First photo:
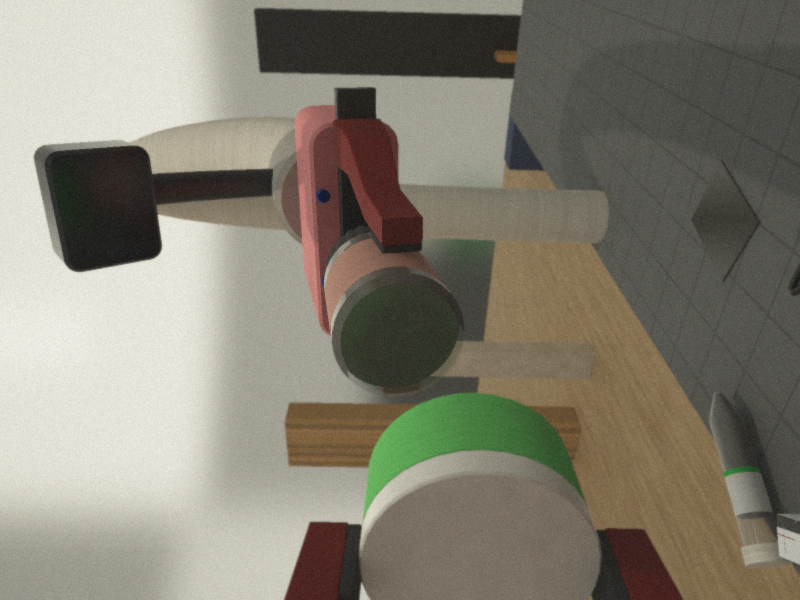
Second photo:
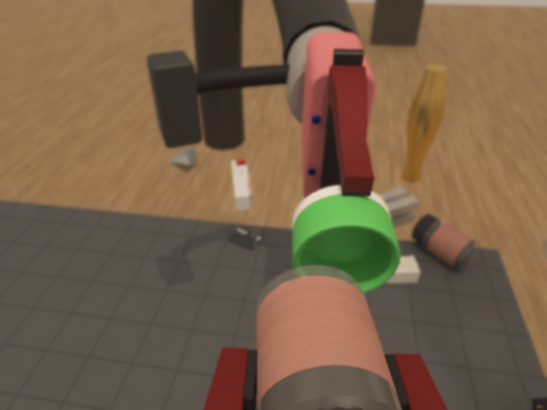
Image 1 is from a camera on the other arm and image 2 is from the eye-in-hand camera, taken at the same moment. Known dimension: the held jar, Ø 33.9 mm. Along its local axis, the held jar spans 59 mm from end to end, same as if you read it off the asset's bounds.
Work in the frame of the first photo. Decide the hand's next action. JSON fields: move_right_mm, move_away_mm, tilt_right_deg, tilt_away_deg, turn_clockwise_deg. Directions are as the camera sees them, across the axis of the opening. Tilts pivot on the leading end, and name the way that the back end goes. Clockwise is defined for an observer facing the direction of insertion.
{"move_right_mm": 14.5, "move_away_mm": 17.2, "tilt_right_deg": 11, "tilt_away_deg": -3, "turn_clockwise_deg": 0}
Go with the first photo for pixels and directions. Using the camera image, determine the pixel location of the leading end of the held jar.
(400, 339)
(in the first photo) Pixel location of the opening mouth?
(468, 477)
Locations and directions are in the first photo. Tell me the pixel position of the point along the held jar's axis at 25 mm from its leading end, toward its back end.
(386, 305)
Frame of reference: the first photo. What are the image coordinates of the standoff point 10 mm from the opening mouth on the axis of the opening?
(465, 447)
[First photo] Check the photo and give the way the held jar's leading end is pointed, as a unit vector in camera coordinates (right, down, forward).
[0.16, 0.34, -0.93]
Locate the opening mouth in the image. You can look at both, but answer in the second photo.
(346, 263)
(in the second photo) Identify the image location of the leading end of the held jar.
(310, 303)
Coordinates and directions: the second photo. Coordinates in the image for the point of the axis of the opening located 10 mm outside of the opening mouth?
(348, 283)
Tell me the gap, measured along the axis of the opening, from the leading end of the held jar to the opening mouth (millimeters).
31.0
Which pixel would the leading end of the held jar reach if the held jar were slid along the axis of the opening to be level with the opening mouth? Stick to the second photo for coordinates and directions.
(307, 234)
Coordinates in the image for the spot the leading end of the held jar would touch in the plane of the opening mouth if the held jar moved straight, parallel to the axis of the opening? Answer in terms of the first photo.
(396, 411)
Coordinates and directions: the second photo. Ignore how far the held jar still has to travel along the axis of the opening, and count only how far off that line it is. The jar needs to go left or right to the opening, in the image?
Right
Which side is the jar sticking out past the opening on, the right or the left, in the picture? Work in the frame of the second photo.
left
